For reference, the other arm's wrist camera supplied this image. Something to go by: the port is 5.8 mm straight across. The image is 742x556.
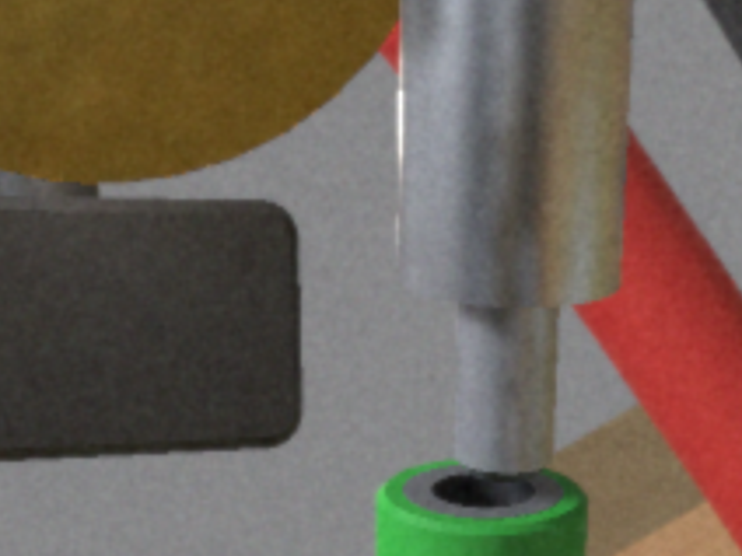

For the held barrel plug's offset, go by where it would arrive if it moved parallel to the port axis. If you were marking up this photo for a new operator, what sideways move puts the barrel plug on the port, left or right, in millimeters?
Left, 1 mm
